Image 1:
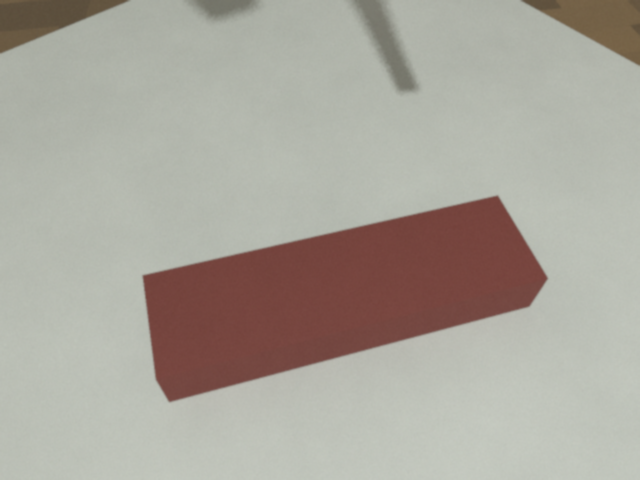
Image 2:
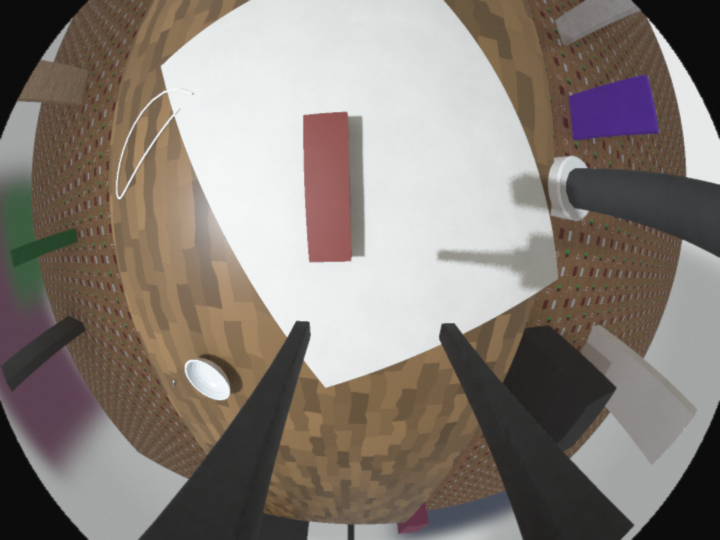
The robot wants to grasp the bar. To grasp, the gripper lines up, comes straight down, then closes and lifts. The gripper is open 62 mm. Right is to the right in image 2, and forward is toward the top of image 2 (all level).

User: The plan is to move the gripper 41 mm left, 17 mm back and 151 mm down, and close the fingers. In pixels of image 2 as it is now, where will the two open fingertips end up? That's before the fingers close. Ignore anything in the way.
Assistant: (301, 267) and (357, 269)

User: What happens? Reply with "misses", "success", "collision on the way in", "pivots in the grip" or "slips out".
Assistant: misses
